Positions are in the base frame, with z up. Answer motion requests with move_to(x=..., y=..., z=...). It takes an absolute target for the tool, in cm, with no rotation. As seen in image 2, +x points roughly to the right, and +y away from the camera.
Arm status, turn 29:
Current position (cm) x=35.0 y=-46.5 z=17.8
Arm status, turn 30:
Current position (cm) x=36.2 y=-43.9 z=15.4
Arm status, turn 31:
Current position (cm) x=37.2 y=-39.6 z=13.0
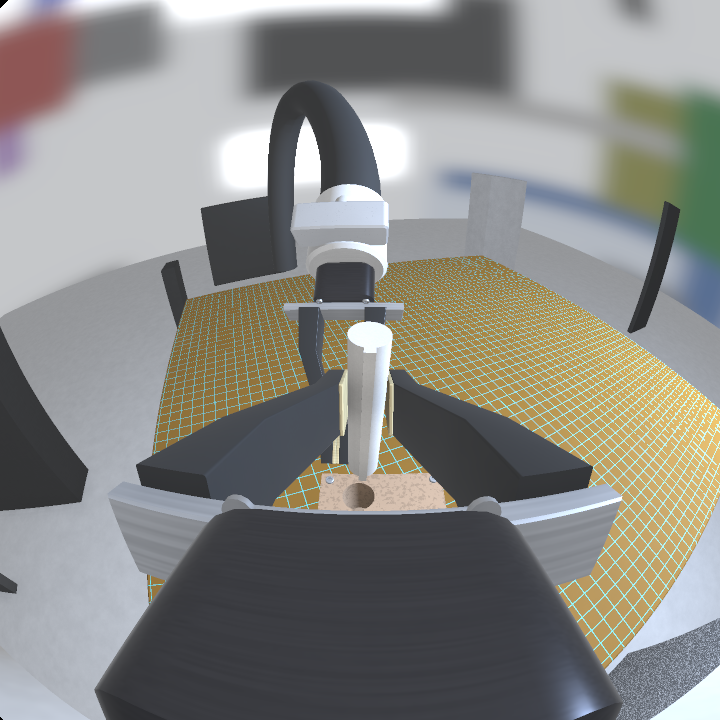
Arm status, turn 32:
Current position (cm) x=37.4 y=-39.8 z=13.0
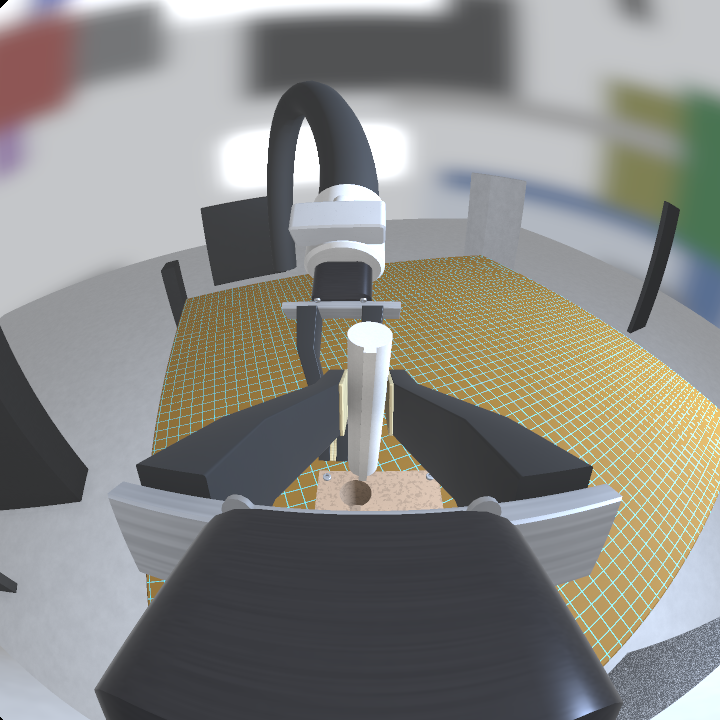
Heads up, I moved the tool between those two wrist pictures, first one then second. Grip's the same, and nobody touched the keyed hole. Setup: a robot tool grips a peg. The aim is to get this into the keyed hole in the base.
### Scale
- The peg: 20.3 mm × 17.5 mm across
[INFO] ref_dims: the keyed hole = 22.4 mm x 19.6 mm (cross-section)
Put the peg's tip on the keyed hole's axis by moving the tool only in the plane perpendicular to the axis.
move_to(x=37.0, y=-41.0, z=13.0)

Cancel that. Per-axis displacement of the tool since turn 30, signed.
x=1.2 y=4.1 z=-2.4
